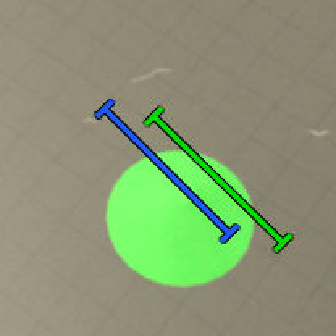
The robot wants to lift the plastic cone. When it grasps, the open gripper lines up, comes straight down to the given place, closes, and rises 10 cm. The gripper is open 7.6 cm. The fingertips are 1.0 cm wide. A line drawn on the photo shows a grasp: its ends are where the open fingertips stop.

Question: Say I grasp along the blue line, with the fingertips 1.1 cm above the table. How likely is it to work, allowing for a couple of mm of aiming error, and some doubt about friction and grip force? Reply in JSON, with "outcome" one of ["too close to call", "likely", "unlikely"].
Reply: {"outcome": "unlikely"}
